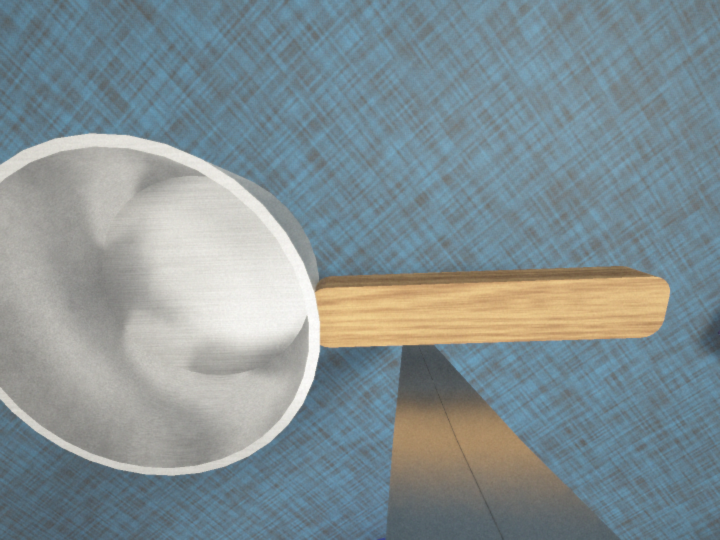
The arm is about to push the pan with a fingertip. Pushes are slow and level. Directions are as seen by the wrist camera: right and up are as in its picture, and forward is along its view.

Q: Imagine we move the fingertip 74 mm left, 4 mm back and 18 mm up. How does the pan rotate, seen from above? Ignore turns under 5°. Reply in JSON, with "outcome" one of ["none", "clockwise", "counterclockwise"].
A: {"outcome": "none"}

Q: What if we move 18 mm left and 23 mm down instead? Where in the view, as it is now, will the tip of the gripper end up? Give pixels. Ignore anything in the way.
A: [376, 402]

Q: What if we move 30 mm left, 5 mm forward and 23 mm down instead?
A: [349, 396]
